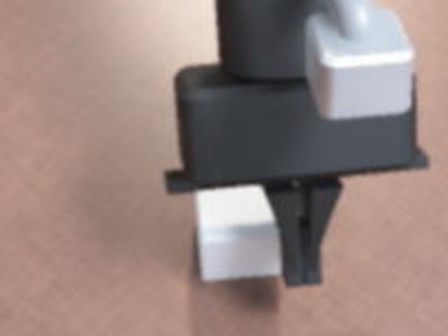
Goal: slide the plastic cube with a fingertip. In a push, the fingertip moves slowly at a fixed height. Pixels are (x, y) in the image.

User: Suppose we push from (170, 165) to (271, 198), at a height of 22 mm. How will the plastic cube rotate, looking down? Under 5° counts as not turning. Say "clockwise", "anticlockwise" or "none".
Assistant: clockwise
